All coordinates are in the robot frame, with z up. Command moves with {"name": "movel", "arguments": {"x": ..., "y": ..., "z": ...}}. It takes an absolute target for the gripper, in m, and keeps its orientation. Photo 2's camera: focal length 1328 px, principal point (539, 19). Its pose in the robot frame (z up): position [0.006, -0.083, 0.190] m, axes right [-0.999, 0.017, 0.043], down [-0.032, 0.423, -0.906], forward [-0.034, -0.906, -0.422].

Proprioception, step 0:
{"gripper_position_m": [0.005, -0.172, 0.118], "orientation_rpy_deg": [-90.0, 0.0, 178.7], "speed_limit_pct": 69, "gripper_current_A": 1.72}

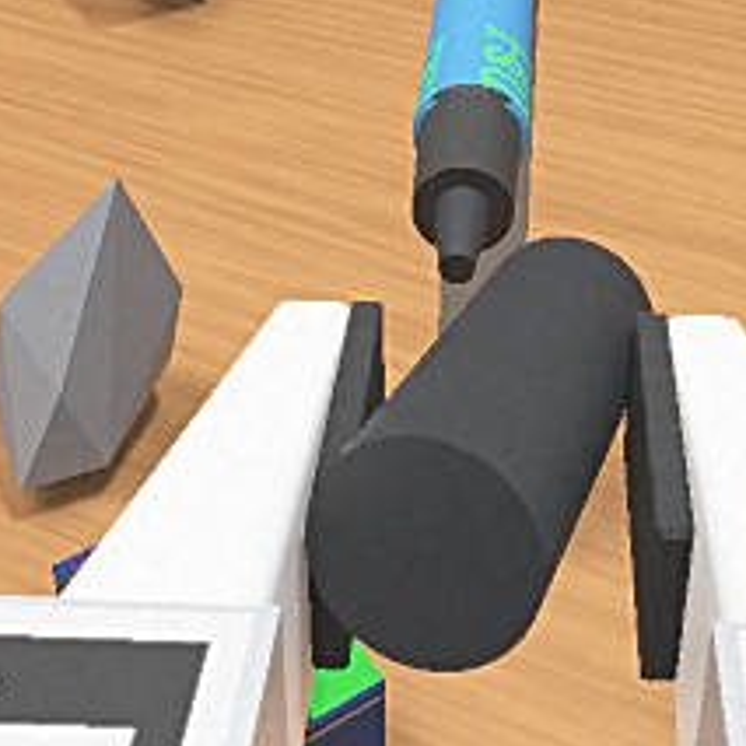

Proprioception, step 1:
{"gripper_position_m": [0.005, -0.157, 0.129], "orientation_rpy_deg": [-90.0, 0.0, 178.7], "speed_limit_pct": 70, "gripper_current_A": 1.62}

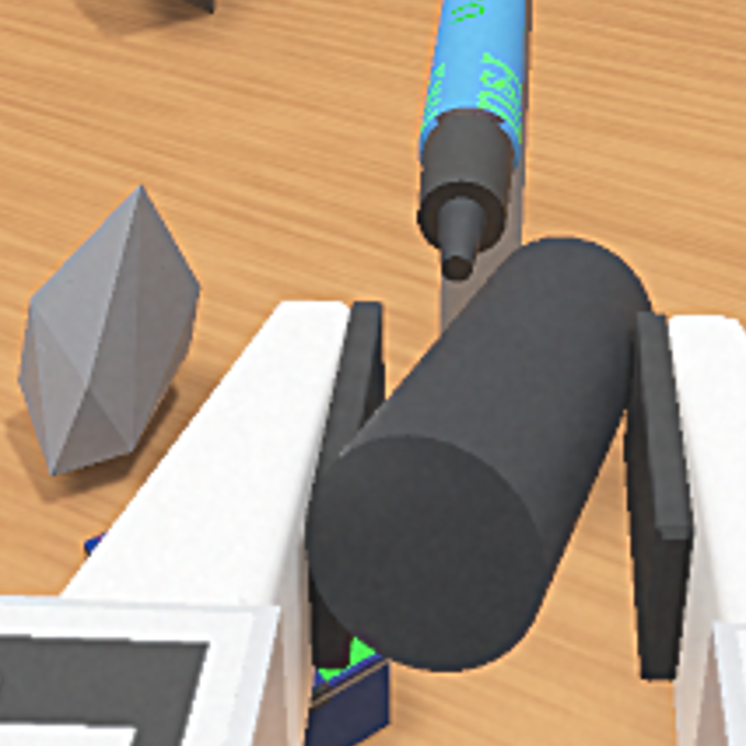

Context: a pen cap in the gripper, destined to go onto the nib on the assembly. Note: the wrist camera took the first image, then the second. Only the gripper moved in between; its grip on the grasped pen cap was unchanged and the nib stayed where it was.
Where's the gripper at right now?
[0.005, -0.157, 0.129]
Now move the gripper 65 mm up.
{"name": "movel", "arguments": {"x": 0.005, "y": -0.157, "z": 0.194}}
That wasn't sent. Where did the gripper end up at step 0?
[0.005, -0.172, 0.118]
